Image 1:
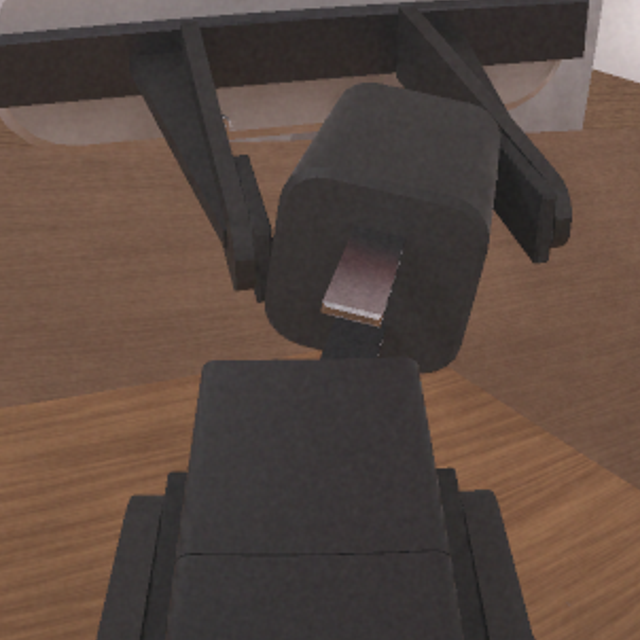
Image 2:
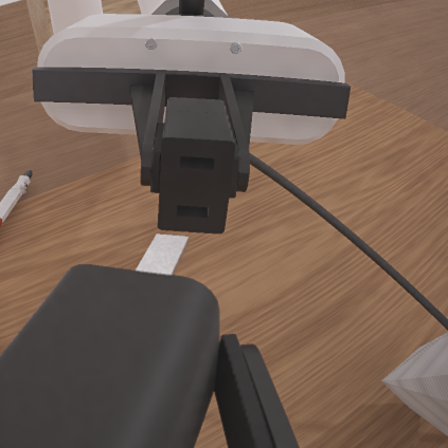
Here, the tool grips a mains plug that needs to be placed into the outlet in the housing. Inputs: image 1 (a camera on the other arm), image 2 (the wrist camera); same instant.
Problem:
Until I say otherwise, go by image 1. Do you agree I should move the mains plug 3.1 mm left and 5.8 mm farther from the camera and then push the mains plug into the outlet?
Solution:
No. That move goes the wrong way. Tilt the mains plug's back end 14 degrees left and 3 degrees closer to the camera, pivoting on its tip. Turn it 9 degrees clockwise, as seen from its back end. Shift the mains plug 3.1 mm left and 5.8 mm closer to the camera. Then guide it straight in.
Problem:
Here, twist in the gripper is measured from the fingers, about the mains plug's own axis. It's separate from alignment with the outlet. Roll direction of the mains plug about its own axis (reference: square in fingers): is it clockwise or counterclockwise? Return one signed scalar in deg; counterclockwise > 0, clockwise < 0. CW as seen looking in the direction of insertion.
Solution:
+10
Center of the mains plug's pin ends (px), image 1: (340, 364)
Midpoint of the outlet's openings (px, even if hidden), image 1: (311, 472)
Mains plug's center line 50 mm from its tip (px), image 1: (406, 175)
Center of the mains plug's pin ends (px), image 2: (176, 264)
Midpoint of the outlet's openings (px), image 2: (194, 188)
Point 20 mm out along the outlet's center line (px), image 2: (195, 236)
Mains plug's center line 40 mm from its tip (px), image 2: (87, 432)
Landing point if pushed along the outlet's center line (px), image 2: (179, 208)
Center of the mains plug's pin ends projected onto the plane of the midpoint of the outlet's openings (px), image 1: (349, 516)
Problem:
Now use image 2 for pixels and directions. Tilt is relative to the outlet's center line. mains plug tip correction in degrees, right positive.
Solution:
-14
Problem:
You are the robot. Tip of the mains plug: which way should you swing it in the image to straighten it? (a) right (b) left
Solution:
b
